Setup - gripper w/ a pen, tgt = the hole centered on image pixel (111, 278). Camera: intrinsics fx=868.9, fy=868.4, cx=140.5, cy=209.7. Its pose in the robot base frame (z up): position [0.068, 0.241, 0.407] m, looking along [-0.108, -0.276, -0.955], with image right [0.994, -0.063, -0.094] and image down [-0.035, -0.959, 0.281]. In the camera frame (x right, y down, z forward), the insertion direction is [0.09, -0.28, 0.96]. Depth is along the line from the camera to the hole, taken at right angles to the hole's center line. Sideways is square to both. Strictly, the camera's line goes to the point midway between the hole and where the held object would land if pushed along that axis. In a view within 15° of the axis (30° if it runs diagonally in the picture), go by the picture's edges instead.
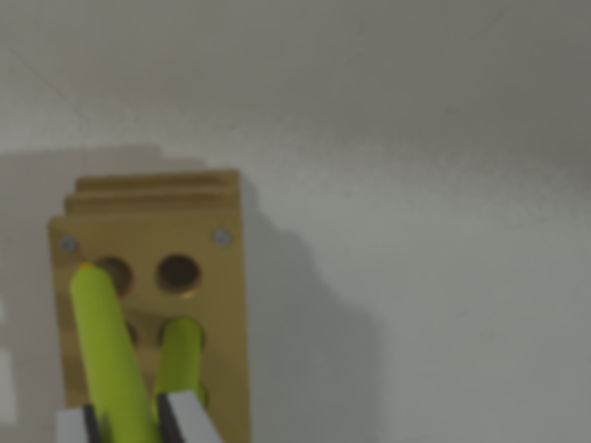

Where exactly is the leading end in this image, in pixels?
(84, 261)
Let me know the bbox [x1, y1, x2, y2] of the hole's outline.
[90, 258, 132, 297]
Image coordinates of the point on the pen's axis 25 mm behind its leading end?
(93, 294)
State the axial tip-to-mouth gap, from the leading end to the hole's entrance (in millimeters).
0
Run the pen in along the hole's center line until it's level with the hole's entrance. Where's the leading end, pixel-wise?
(84, 261)
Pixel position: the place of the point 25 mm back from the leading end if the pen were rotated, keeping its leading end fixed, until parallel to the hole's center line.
(68, 296)
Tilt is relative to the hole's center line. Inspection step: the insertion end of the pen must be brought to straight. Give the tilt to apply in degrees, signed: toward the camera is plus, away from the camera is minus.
6°
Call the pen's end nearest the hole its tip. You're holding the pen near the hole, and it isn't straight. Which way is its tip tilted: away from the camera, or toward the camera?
away
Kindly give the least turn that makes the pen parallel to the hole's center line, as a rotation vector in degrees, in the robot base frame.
[0, -14, 0]
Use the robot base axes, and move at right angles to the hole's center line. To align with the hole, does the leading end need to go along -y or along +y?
-y
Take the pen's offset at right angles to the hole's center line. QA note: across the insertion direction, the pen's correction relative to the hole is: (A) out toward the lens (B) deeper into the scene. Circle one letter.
B
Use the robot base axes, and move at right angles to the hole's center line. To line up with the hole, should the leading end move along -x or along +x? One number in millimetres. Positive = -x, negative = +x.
-7
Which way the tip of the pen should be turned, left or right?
It should be turned to the right.
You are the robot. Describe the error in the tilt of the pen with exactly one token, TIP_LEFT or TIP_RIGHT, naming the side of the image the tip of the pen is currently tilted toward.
TIP_LEFT
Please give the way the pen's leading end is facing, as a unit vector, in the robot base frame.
[-0.24, 0.00, -0.97]
